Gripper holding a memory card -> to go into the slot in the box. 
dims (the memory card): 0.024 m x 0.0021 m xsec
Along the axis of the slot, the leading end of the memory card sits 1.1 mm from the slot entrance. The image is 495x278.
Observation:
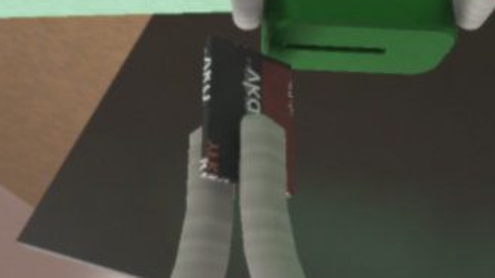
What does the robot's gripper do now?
Twist the memory card 34.2° counterclockwise, as seen from its back end. Shift the memory card 20.0 mm right and 2.5 mm farther from the camera. Then push it straight in.
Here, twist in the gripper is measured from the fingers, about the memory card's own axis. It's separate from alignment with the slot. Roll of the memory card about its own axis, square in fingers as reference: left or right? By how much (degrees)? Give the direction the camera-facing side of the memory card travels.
left, 19.5°
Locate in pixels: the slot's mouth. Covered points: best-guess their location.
(335, 49)
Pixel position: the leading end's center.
(250, 51)
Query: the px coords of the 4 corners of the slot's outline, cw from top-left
(285, 44), (387, 49), (384, 54), (283, 49)
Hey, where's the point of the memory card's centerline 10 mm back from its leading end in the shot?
(250, 90)
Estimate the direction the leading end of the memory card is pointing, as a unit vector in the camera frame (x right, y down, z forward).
[-0.02, -0.88, 0.47]
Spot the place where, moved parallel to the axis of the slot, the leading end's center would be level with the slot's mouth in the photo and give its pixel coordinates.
(250, 46)
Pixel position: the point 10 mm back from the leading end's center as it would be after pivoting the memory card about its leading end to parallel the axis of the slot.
(250, 90)
